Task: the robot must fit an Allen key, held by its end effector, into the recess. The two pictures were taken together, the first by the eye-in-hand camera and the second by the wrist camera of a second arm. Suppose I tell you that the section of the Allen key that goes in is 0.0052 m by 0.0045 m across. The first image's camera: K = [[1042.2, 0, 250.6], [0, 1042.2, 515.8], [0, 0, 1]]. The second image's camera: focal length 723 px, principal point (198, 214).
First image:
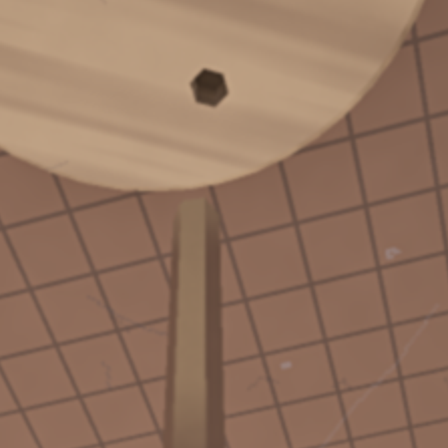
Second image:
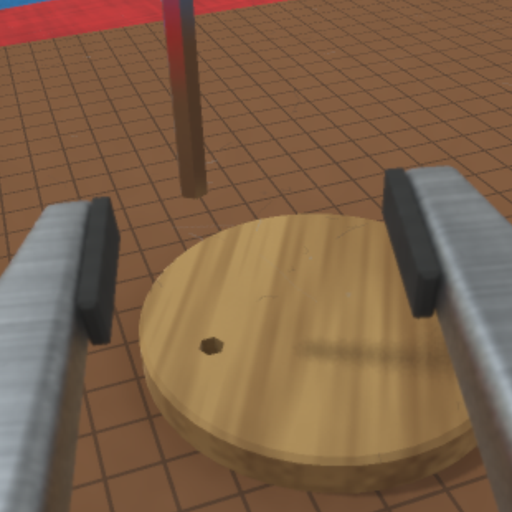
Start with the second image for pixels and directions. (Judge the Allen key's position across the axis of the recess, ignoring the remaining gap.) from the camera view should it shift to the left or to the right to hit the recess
to the right

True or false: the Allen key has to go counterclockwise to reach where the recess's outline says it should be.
False.

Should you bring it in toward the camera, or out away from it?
In toward the camera
